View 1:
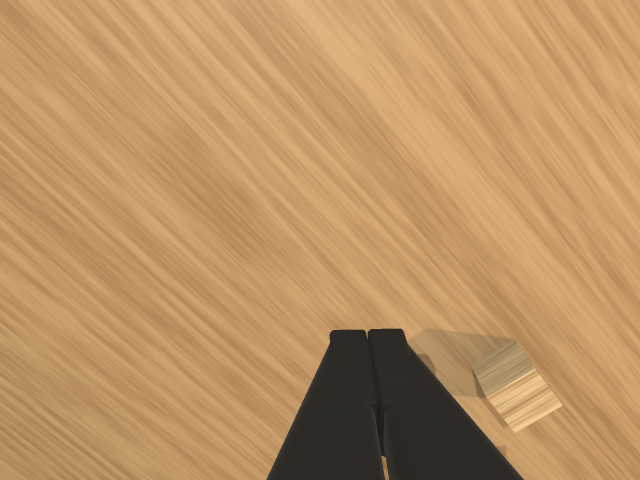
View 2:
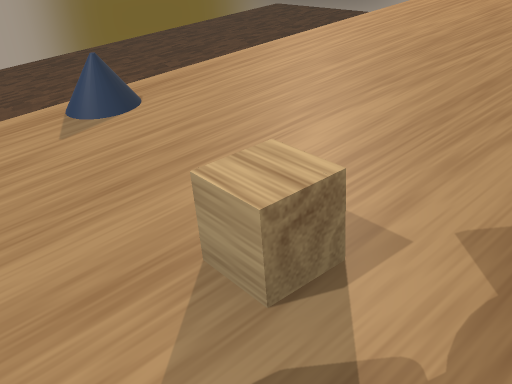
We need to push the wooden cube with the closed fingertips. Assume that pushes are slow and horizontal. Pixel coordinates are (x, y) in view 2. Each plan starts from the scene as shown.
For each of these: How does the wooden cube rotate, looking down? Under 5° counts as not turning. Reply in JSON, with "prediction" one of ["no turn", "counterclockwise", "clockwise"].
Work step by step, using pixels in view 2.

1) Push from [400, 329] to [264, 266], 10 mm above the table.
Center of mass: [269, 216]
Looking along the push, its line passes 15 mm left of the center of mass.
Pushing on the left turns it clockwise.
Answer: {"prediction": "clockwise"}

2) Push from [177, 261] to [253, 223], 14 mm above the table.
Center of mass: [269, 216]
Looking along the push, its line passes 6 mm left of the center of mass.
Pushing on the left turns it clockwise.
Answer: {"prediction": "clockwise"}
